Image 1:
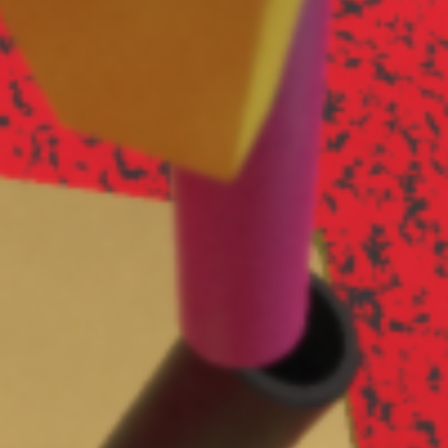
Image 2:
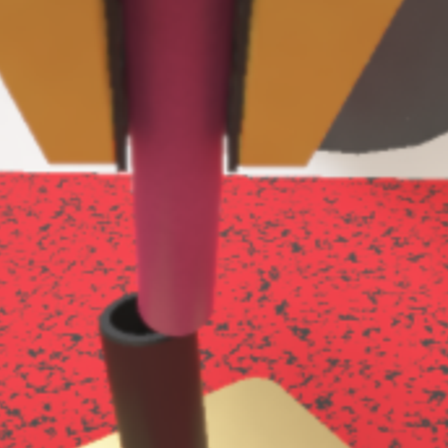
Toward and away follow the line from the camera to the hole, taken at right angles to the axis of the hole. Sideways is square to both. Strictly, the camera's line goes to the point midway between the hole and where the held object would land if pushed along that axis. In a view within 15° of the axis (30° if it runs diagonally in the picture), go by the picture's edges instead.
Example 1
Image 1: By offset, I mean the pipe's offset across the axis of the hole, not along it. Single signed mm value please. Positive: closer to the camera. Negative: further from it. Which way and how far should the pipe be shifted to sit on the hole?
-4.9

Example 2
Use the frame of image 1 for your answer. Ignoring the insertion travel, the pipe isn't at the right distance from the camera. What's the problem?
It's too close to the camera.

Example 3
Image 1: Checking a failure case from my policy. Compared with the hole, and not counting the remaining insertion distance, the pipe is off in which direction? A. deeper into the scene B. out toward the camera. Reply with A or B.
B

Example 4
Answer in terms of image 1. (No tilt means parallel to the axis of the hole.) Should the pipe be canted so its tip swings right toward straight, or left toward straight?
Left

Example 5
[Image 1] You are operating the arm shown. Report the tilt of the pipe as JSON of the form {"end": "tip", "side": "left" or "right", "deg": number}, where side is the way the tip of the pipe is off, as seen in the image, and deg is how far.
{"end": "tip", "side": "right", "deg": 21}

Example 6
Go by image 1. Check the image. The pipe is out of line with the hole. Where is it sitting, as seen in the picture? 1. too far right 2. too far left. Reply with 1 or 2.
2
